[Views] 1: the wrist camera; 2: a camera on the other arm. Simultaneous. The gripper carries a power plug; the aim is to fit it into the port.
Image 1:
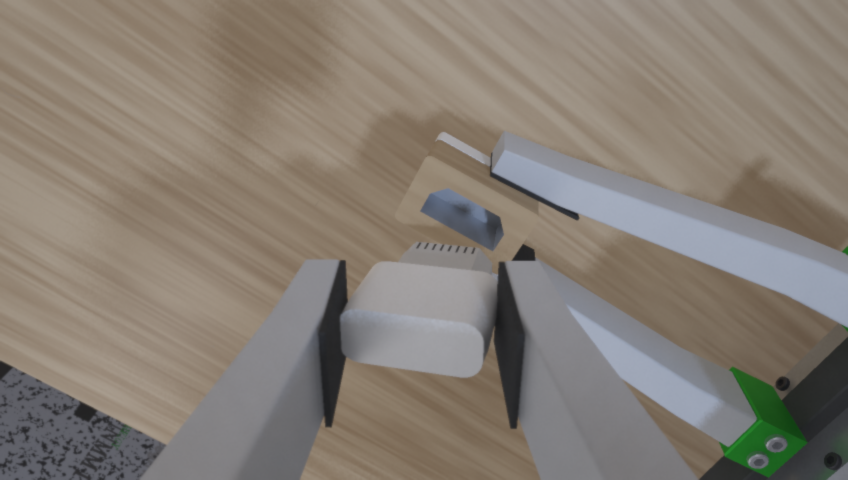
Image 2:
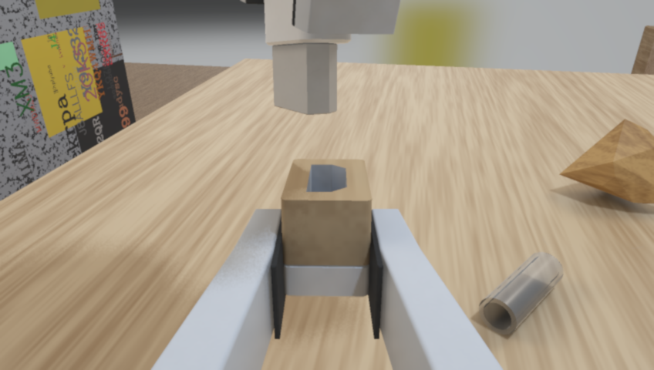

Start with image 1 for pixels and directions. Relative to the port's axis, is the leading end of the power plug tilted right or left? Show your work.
Leading end at (447, 261)
30 mm back along its center line: (417, 326)
If it were straight, that would be at (426, 330)
The difference has a component of 10.1 px left
At about 5.23 px/mm, that's 10.1 / 5.23 = 1.9 mm
Its tail end leans asin(1.9 / 30) = 4° that way, so its leading end points right
So: right

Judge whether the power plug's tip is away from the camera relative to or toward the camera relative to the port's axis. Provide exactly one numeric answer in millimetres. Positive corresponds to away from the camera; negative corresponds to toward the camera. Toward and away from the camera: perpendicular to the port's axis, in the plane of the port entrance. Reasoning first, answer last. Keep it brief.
Image 1: leading end at (447, 261), port at (465, 217)
Image 2: leading end at (306, 109), port at (327, 177)
Let g be the gap along the axis, d the offset away from image 1's camera, and s the offset to the right in image 1
s ≈ -1.2 mm
In image 1 it looks 11.2 mm out along the axis: 0.39 g + 0.92 d + 0.01 s = 11.2
In image 2 it looks 16.2 mm out along the axis: 0.95 g - 0.07 d - 0.3 s = 16.2
Solving: g = 17.0 mm, d = 5.0 mm
So: 5.0

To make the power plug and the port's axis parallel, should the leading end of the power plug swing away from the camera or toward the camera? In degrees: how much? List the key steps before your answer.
Leading end at (447, 261)
30 mm back along its center line: (417, 326)
If it were straight, that would be at (426, 330)
The difference has a component of 1.3 px toward the camera
At about 4.37 px/mm, that's 1.3 / 4.37 = 0.3 mm
Its tail end leans asin(0.3 / 30) = 1° that way, so its leading end points away from the camera
So: 1° toward

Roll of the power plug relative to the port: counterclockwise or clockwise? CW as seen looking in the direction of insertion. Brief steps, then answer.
Across its leading end, its midline runs from (403, 256) to (492, 266)
Matched to the port, that would run from (408, 238) to (486, 284)
So it's rolled about 27° counterclockwise
So: counterclockwise

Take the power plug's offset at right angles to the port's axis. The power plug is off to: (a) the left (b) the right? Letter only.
a

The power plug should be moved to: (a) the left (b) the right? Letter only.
b
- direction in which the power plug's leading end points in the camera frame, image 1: [0.23, -0.38, 0.90]
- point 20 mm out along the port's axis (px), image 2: (327, 97)
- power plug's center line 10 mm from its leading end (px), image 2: (305, 66)
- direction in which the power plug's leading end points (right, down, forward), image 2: [0.00, 0.96, 0.27]
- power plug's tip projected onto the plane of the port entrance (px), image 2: (307, 176)
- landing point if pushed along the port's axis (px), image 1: (456, 232)
